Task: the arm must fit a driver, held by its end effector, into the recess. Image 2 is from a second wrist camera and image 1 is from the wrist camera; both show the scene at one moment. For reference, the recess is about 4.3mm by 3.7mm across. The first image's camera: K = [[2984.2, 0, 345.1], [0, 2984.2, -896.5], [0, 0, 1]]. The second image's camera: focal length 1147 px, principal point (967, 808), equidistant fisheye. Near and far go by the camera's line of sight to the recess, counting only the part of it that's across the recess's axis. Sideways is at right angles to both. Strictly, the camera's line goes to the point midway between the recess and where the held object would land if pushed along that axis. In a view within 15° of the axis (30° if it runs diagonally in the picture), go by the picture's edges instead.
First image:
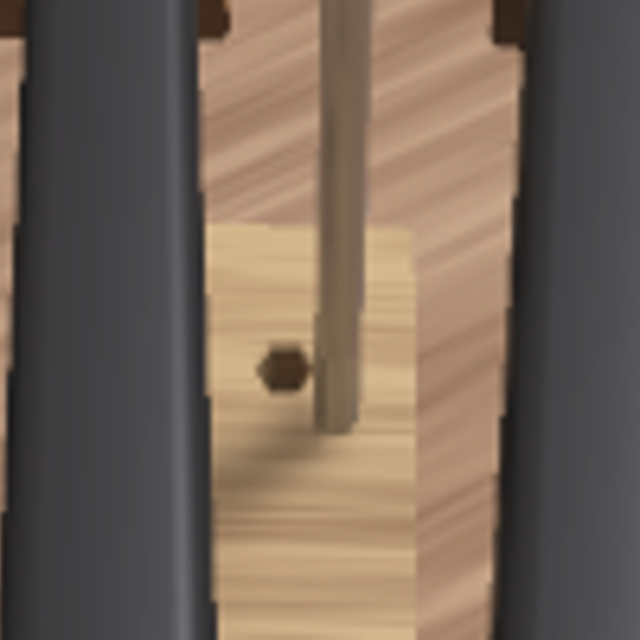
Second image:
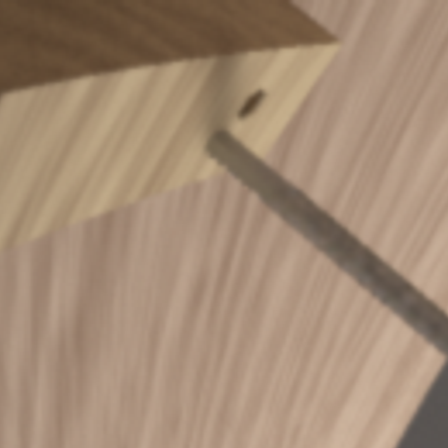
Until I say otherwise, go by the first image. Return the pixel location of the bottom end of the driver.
(336, 418)

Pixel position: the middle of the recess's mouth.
(284, 368)

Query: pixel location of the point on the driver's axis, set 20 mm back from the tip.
(340, 257)

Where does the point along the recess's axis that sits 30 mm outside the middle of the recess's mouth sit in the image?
(286, 121)

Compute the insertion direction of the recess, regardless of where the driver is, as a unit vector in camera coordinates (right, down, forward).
[-0.02, 0.83, 0.56]

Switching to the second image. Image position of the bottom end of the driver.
(214, 140)

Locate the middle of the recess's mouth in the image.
(252, 104)

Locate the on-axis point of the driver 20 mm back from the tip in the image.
(341, 247)

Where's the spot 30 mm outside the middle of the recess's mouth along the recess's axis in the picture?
(444, 265)

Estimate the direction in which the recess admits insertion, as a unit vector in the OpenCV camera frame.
[-0.68, -0.57, -0.47]

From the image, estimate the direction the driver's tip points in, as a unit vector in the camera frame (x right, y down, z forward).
[-0.68, -0.57, -0.47]

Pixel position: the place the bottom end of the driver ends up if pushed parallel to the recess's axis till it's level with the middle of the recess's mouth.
(213, 139)

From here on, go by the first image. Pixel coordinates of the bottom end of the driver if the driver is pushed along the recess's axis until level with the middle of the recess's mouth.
(336, 419)

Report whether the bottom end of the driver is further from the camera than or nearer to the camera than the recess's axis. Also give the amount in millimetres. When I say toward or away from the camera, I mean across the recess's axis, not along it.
4 mm nearer

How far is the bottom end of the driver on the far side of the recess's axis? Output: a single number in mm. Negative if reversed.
-4

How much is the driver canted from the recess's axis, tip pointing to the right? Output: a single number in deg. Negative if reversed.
0

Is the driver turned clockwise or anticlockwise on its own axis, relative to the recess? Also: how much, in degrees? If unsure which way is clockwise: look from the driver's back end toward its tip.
Can't tell exactly from this view: probably between 9° clockwise and 27° anticlockwise. I'd look again from closer, or from another side.

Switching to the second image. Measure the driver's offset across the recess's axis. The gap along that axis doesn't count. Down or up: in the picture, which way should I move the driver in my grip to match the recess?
up

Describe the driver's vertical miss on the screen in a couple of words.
Too far down
